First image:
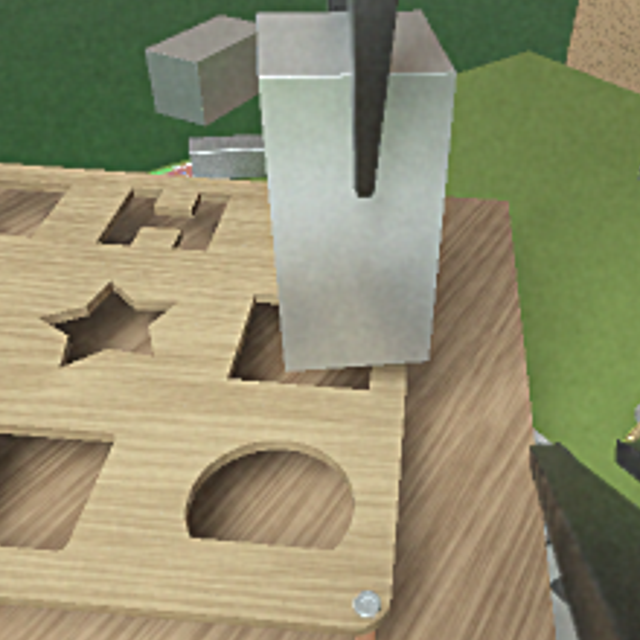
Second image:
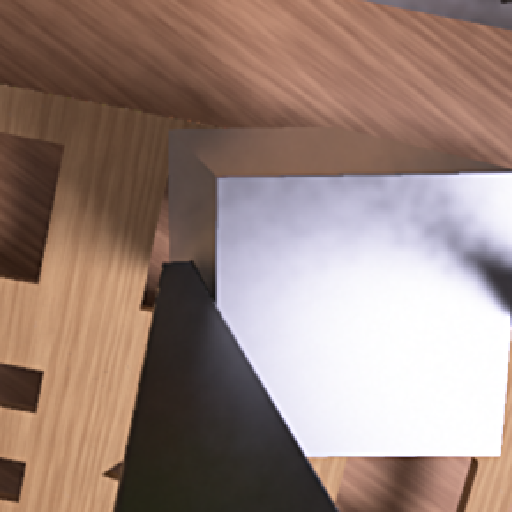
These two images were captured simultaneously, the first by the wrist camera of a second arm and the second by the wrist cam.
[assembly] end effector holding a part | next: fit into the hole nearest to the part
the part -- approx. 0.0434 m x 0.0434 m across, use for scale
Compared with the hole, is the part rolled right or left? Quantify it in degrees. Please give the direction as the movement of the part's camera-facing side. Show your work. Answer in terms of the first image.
Across its tip, its midline runs from (282, 326) to (416, 317)
Matched to the hole, that would run from (283, 317) to (417, 326)
So it's rolled about 12° right
Final answer: right, 12°
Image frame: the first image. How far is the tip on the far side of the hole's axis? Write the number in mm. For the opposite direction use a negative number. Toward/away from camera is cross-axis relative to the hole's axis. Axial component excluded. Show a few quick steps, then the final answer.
The first image: tip at (350, 321), hole at (308, 338)
The second image: tip at (249, 208), hole at (231, 250)
Let g be the gap along the axis, d the offset away from the first image's camera, and s the offset to the right in the first image
s ≈ 13.8 mm
In the first image it looks 4.9 mm out along the axis: 0.76 g + 0.65 d - 0.02 s = 4.9
In the second image it looks -6.2 mm out along the axis: 0.29 g - 0.61 d - 0.73 s = -6.2
Solving: g = 8.7 mm, d = -2.2 mm
Final answer: -2.2
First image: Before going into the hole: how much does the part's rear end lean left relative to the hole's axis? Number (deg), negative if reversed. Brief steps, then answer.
Tip at (350, 321)
50 mm back along its center line: (349, 179)
If it were straight, that would be at (351, 180)
The difference has a component of 2.1 px left
At about 3.64 px/mm, that's 2.1 / 3.64 = 0.6 mm
Its rear end leans asin(0.6 / 50) = 1° that way, so its tip points right
Final answer: 1
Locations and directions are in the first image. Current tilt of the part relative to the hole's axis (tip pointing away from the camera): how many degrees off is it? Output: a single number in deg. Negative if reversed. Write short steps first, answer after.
Tip at (350, 321)
50 mm back along its center line: (349, 179)
If it were straight, that would be at (351, 180)
The difference has a component of 0.6 px farther from the camera
At about 1.8 px/mm, that's 0.6 / 1.8 = 0.3 mm
Its rear end leans asin(0.3 / 50) = 0° that way
Final answer: 0
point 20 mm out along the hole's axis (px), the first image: (306, 289)
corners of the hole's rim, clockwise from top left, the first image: (255, 293), (379, 302), (369, 390), (226, 379)
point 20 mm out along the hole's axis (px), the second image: (245, 269)
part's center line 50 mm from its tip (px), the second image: (298, 256)
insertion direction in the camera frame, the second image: [0.00, -0.16, 0.99]
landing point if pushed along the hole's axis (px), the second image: (243, 203)
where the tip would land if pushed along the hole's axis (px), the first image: (349, 342)
